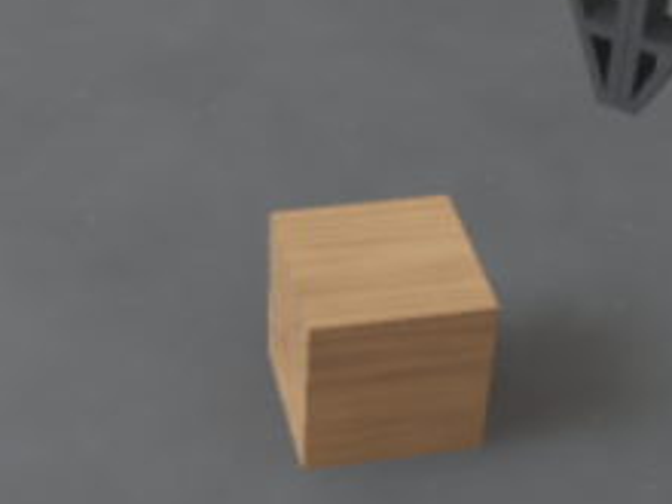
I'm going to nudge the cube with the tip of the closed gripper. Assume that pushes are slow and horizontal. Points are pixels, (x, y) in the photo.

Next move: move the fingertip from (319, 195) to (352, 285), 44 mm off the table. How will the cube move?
It slides, and turns counterclockwise by about 20° (seen from above).
